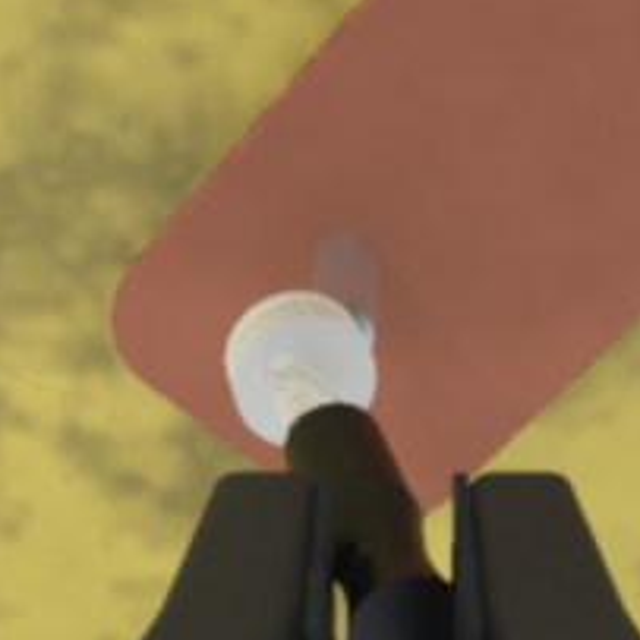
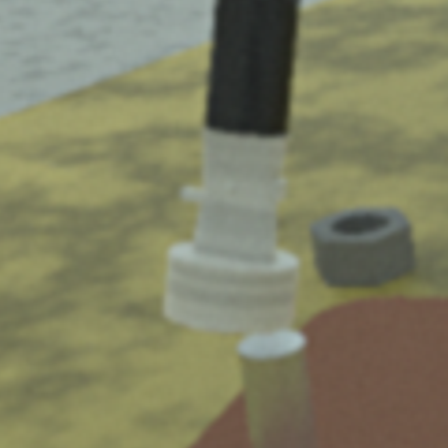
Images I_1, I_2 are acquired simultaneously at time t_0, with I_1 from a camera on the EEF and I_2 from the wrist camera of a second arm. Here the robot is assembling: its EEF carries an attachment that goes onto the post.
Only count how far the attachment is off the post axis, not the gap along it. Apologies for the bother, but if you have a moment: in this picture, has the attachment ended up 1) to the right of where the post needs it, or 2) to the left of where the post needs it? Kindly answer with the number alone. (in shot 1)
2

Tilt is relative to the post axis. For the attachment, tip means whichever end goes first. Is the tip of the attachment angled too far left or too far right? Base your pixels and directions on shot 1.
Too far left

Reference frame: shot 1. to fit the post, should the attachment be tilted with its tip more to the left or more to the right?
right

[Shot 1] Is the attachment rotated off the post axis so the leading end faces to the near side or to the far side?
Far side

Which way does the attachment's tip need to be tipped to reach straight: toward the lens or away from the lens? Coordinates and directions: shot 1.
Toward the lens, by 7°.

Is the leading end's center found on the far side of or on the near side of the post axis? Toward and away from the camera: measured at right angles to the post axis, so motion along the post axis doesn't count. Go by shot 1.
Far side
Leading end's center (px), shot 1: [294, 354]
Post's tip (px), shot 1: [338, 335]
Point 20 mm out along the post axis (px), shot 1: [328, 423]
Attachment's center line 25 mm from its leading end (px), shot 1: [335, 453]
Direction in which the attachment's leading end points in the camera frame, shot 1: [-0.23, -0.34, 0.91]
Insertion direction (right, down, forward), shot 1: [0.02, -0.42, 0.91]
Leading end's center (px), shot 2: [228, 318]
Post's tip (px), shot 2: [271, 343]
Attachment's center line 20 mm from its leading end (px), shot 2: [243, 161]
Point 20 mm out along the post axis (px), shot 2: [250, 195]
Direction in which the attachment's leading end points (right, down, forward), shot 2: [-0.11, 0.97, 0.20]
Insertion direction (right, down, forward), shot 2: [0.10, 0.93, 0.36]
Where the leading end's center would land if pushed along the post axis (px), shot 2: [233, 353]
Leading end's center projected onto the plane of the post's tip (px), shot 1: [297, 335]
